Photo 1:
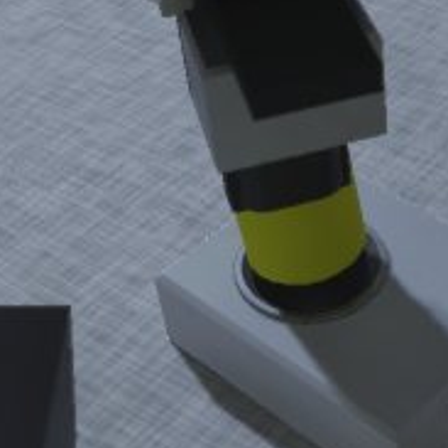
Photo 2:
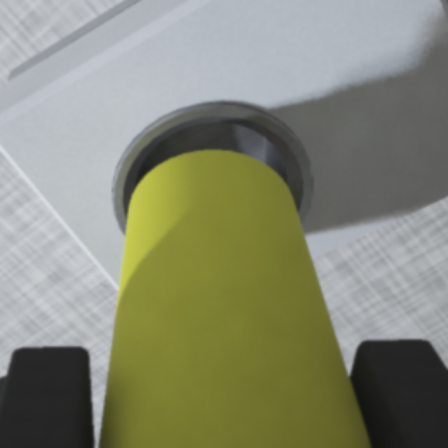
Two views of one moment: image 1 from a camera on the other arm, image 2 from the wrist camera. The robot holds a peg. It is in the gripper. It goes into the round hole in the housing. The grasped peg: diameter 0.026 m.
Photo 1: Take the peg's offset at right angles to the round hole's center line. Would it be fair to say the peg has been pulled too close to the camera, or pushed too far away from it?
pushed
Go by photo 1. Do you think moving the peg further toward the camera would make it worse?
No
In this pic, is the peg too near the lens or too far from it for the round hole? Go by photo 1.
Too far
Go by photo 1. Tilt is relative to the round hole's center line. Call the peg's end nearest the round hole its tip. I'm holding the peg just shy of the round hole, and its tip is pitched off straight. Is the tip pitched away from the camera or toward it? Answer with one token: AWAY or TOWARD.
TOWARD
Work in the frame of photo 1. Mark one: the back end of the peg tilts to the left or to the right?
left
